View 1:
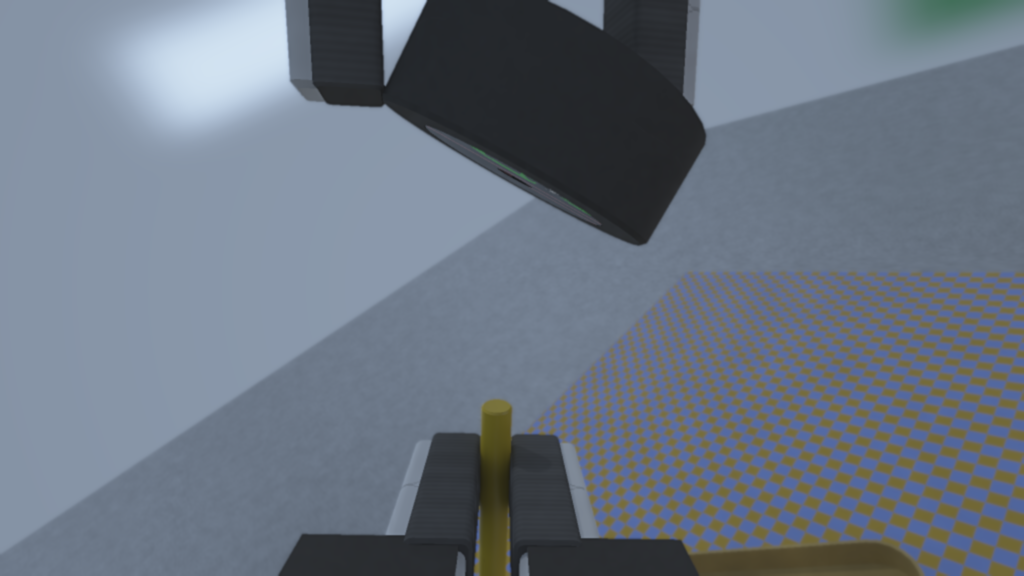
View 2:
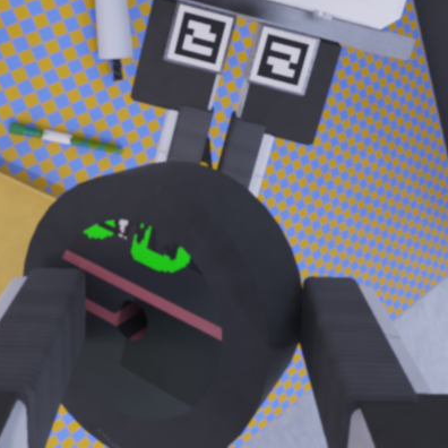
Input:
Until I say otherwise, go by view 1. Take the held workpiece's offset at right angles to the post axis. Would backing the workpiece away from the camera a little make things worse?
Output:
Yes
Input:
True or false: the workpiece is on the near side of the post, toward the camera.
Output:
False
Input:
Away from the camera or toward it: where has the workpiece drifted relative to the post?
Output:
Away from it
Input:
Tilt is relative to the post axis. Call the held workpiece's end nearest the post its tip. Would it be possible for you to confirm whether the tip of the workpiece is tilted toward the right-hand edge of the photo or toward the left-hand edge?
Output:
It is tilted toward the left-hand edge.
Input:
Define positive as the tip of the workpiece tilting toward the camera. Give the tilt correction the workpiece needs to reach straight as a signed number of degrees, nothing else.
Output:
-7
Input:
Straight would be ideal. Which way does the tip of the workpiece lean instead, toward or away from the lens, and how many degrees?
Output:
Toward the lens, 7°
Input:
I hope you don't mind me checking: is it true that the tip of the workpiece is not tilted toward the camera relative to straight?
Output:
No
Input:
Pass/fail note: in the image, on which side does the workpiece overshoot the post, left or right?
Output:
Right
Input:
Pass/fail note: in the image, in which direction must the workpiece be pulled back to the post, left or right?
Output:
Left
